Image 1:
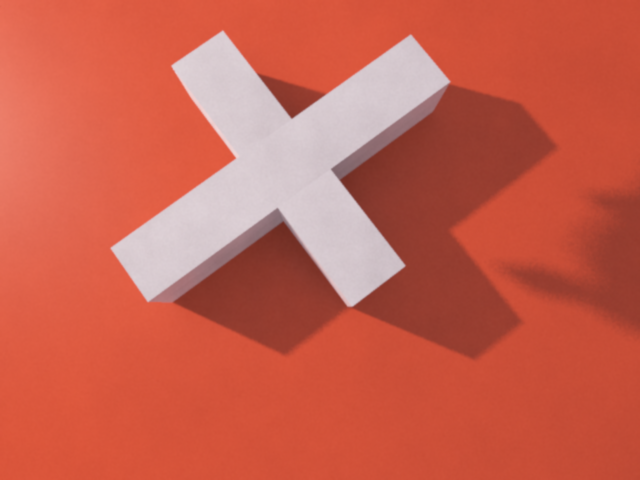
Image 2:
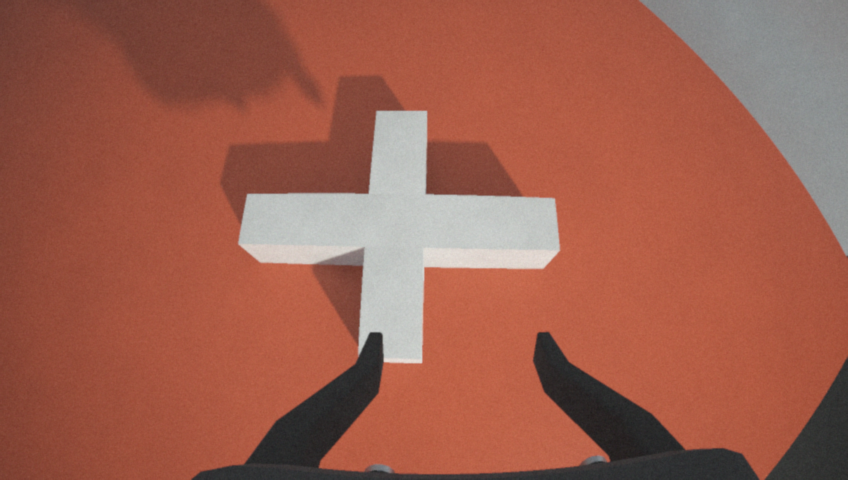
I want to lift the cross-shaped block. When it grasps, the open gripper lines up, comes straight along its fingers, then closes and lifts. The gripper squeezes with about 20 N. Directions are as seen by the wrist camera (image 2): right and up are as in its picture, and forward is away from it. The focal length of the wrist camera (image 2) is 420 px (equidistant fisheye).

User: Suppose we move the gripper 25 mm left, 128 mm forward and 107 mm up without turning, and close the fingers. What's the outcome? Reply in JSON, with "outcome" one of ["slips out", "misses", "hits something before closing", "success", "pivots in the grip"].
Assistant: {"outcome": "success"}
